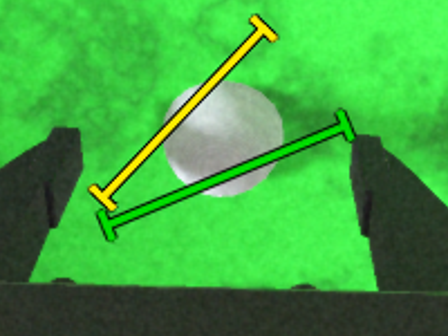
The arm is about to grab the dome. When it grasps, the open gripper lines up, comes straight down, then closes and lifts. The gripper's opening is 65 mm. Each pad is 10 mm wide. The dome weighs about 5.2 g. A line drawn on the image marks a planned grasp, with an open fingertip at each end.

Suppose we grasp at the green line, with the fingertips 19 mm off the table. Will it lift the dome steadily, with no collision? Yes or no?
No
